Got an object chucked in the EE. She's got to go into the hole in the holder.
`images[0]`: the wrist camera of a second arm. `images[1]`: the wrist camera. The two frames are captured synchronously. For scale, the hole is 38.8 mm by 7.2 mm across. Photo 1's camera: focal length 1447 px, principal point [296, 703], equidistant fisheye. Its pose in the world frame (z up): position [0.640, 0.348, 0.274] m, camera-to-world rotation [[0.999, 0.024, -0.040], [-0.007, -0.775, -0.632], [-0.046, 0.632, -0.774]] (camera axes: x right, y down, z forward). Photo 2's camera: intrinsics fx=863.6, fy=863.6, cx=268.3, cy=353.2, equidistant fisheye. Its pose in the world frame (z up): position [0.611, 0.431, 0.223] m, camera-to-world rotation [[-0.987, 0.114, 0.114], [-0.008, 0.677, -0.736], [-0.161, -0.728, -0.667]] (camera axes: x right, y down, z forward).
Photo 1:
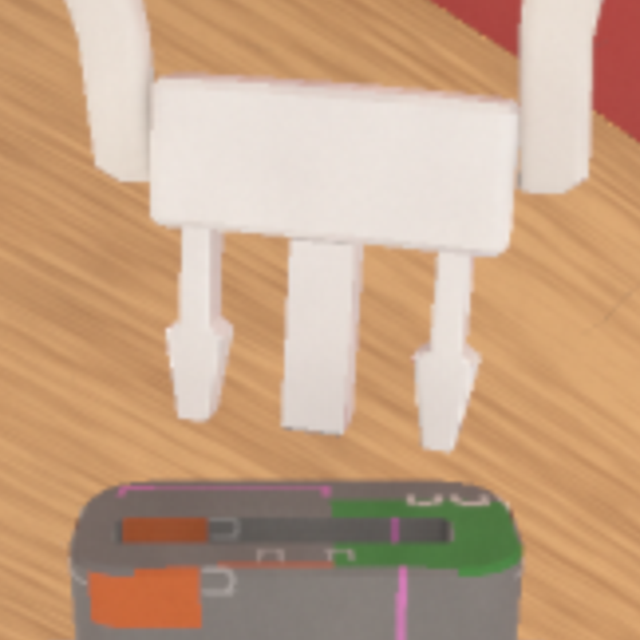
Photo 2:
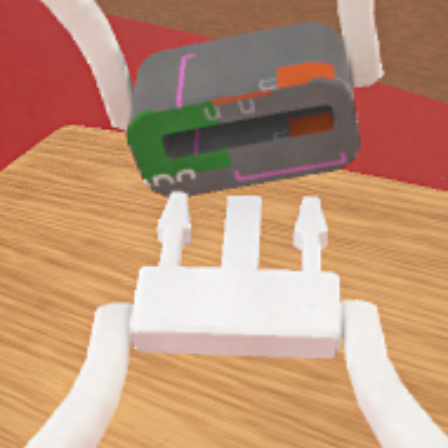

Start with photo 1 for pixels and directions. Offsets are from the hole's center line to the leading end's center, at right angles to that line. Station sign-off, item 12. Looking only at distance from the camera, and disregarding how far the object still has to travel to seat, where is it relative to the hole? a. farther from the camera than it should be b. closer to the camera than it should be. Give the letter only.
a

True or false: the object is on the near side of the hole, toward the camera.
False

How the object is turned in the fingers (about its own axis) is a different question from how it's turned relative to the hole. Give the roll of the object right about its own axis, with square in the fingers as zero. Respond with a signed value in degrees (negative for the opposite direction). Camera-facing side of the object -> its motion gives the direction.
0

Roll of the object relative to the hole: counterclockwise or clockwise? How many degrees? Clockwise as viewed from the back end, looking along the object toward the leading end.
clockwise, 13°

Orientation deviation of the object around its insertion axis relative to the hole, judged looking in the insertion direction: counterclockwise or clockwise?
clockwise

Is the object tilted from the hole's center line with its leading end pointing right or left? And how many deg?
left, 3°

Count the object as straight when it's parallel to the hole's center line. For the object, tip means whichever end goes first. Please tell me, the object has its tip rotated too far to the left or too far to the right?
Too far to the left.
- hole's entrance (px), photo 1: [283, 529]
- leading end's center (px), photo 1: [316, 426]
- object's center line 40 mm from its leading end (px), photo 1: [335, 96]
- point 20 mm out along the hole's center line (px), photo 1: [282, 361]
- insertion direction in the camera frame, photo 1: [0.00, 0.86, 0.51]
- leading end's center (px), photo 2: [244, 203]
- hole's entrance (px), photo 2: [247, 131]
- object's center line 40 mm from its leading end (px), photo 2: [234, 339]
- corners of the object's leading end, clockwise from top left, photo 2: [170, 192], [319, 197], [317, 215], [172, 211]
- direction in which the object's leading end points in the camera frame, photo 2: [0.03, -0.78, 0.62]
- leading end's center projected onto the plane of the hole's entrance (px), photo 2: [244, 183]
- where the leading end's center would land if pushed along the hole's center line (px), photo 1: [316, 482]
